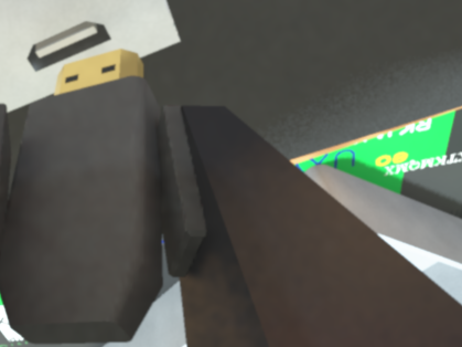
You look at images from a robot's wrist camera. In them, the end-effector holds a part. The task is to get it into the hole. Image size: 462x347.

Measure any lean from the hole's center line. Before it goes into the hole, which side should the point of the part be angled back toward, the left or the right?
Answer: It should be angled back toward the left.
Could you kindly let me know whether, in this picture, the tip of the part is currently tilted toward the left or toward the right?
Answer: The tip is tilted toward the right.
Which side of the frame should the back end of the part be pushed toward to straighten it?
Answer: Right
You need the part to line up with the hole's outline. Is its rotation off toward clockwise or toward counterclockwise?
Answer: It's off toward clockwise.
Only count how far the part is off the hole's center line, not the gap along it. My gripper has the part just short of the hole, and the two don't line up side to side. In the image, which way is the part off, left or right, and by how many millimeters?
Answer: Right, 5.0 mm
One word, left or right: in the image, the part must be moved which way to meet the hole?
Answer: left
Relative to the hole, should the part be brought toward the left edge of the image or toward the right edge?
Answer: It should be brought toward the left edge.
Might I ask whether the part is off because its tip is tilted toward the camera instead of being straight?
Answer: Yes
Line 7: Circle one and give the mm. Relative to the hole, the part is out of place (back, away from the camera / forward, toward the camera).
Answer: Back, away from the camera, 0.7 mm
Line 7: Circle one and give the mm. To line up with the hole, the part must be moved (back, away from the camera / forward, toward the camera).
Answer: Forward, toward the camera, 0.7 mm
